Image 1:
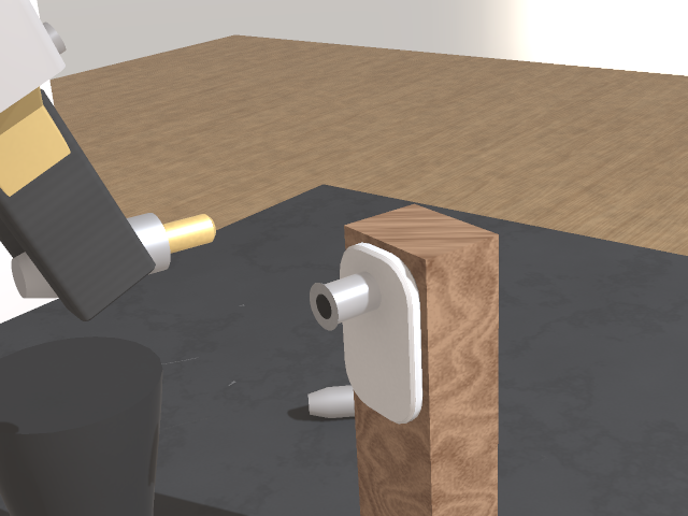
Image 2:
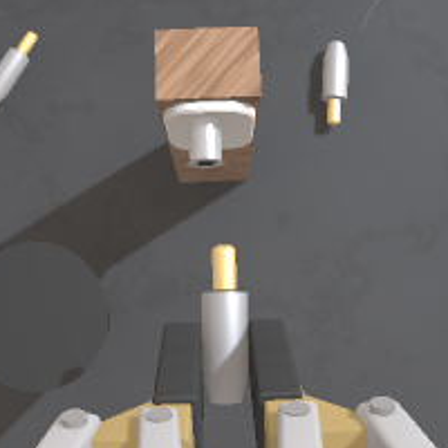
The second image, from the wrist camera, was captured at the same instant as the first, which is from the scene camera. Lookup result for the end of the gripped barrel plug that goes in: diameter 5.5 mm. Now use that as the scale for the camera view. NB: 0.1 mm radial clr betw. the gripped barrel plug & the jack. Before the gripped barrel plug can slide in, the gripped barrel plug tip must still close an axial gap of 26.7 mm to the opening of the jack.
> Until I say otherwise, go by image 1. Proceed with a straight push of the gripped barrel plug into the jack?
No. Move the gripped barrel plug 21.9 mm toward the bottom of the picture and 14.9 mm away from the viewer. Then guide it straight in.

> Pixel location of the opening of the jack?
(323, 306)

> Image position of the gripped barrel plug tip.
(210, 227)

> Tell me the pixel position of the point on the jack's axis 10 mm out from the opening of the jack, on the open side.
(284, 320)

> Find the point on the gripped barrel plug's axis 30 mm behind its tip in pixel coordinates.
(55, 268)

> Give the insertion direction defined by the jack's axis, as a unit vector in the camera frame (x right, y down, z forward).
[0.80, -0.26, 0.53]

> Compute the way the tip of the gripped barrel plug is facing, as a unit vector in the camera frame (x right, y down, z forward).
[0.82, -0.25, 0.52]

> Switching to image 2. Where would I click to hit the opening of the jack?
(206, 163)

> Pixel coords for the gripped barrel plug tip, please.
(223, 246)

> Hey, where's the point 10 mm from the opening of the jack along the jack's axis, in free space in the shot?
(207, 198)

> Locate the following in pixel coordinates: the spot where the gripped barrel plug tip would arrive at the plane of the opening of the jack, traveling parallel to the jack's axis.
(219, 136)

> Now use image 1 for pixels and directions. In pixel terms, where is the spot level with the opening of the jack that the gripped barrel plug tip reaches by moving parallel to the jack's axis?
(327, 194)

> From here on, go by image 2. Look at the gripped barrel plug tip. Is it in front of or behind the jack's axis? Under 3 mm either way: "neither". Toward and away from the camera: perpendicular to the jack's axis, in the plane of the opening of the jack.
In front

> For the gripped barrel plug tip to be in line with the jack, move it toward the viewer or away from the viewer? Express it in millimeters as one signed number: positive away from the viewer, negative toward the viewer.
26.2
